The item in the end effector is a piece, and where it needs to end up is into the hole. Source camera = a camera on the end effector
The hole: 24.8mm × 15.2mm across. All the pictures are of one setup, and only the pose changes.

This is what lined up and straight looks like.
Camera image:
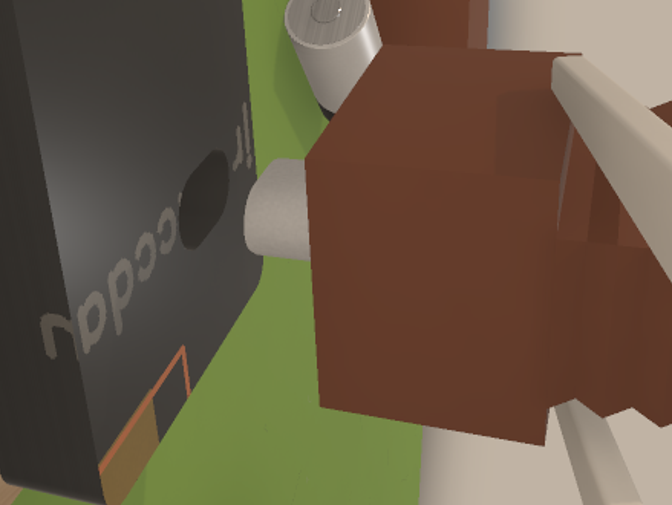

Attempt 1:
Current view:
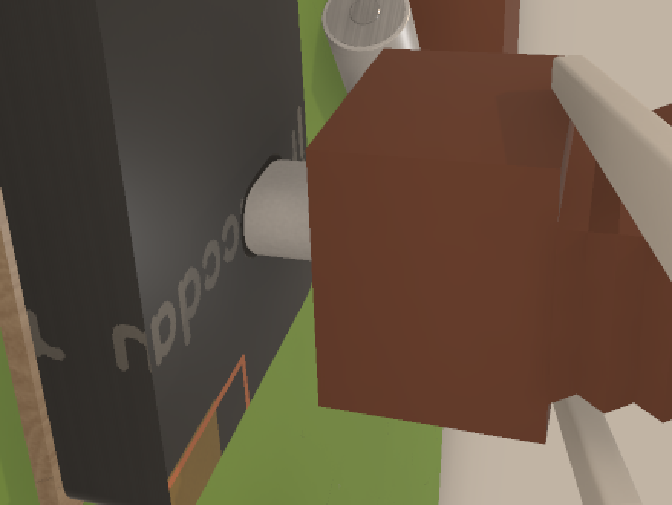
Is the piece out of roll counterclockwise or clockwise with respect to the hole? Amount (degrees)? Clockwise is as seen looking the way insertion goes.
clockwise, 2°

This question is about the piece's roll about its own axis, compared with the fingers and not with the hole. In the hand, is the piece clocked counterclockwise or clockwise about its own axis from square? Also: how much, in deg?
clockwise, 2°

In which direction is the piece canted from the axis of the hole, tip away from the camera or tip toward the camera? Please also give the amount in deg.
0°
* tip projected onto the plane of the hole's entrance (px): [263, 205]
